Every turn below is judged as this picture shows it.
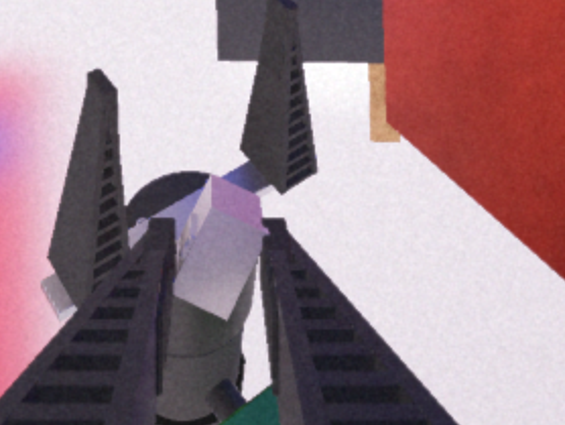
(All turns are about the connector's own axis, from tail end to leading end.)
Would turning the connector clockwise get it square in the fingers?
No

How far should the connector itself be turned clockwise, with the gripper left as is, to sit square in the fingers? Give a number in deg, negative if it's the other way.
-25.9
